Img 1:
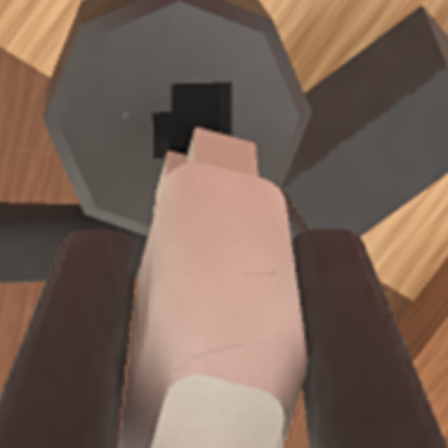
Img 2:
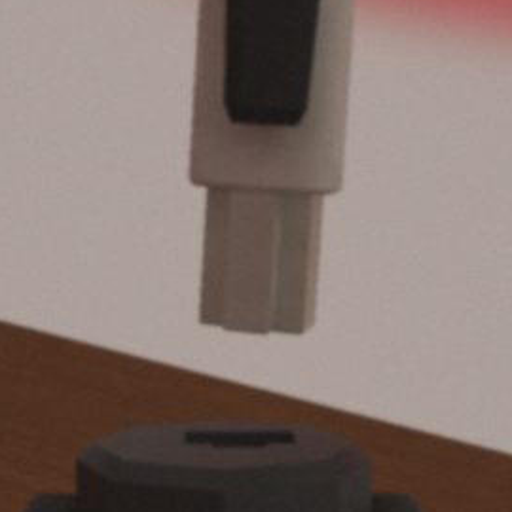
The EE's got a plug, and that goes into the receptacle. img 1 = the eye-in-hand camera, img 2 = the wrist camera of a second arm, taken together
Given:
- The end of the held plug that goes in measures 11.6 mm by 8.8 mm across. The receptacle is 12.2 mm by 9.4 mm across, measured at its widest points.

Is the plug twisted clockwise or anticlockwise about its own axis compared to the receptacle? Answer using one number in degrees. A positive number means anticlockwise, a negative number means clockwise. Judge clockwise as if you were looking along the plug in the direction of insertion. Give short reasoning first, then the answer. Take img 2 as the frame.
Across its tip, its midline runs from (206, 319) to (309, 330)
Matched to the receptacle, that would run from (204, 321) to (310, 328)
So it's rolled about 15° clockwise
So: -15
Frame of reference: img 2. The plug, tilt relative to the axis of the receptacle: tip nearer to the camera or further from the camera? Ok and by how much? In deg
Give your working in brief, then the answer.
If it were straight, the plug would be seen about 85° from end-on
It's seen about 80° from end-on
Its tail end leans 85 - 80 = 5° nearer to the camera, so its tip points further from the camera
So: Further, 5°
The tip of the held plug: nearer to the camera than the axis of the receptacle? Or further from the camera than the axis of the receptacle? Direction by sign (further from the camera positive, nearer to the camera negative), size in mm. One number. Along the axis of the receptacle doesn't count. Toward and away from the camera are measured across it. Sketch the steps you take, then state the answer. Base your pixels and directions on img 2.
Img 2: tip at (257, 325), receptacle at (239, 437)
Img 1: tip at (211, 184), receptacle at (202, 133)
Let g be the gap along the axis, d the offset away from img 2's camera, and s the offset to the right in img 2
s ≈ 2.0 mm
In img 2 it looks 12.1 mm out along the axis: 0.98 g + 0.18 d = 12.1
In img 1 it looks -0.7 mm across the axis (right is positive): 0.95 d - 0.31 s = -0.7
Solving: g = 12.4 mm, d = -0.1 mm
So: -0.1
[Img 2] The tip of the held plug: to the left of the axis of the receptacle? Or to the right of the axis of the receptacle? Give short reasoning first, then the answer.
Tip at (257, 325), receptacle at (239, 437)
Gap along the axis ≈ 12.3 mm
Pushed straight in, it lands at (257, 437)
Its miss has a component of 18.4 px to the right
Scale that way ≈ 9.11 px/mm
Offset = 18.4 / 9.11 = 2.0 mm
So: Right
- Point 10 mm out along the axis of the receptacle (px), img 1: (210, 159)
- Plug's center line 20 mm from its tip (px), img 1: (211, 265)
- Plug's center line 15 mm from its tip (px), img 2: (266, 189)
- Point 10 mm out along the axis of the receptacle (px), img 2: (239, 346)
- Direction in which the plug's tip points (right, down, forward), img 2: [-0.06, 1.00, 0.07]
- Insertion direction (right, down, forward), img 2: [0.00, 1.00, -0.02]
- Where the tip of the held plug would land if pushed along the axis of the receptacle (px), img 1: (201, 150)
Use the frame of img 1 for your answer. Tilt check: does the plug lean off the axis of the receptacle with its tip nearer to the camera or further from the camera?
Nearer
